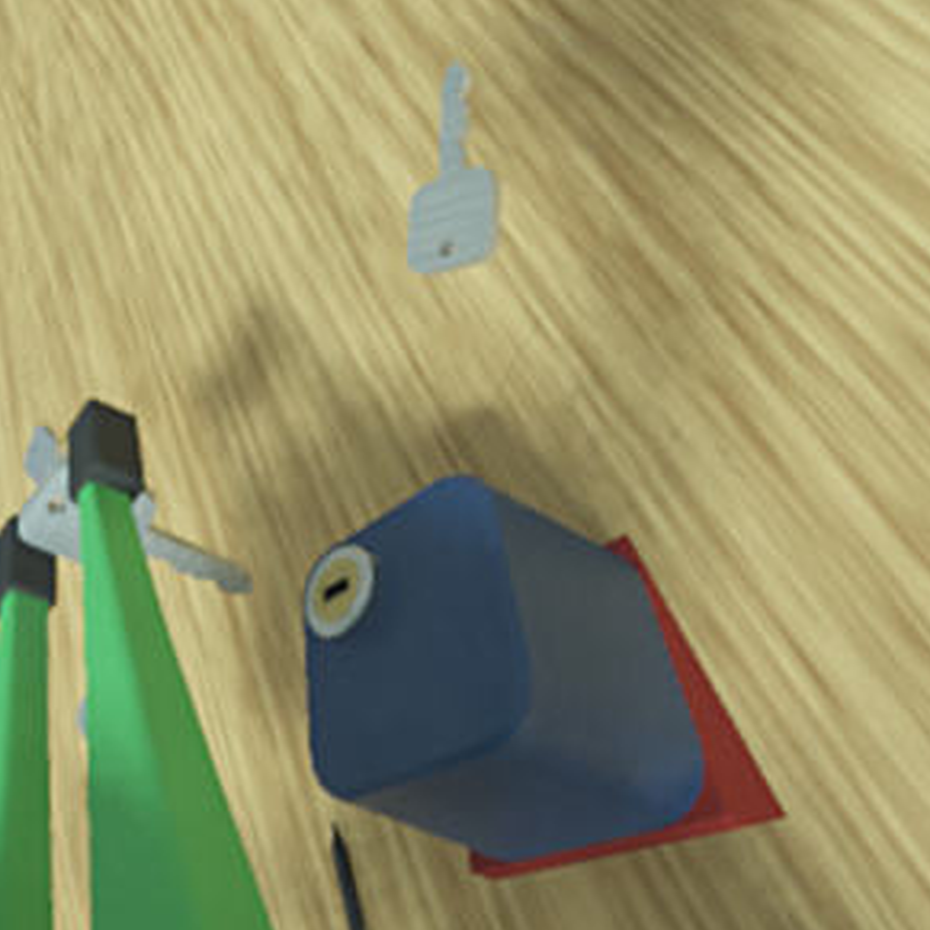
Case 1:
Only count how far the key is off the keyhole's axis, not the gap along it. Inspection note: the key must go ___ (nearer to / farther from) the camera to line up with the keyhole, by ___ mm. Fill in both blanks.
Nearer to, 20.8 mm
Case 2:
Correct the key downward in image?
No
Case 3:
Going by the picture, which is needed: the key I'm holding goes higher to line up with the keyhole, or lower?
higher
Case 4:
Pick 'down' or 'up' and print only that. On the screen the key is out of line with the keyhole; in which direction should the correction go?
up
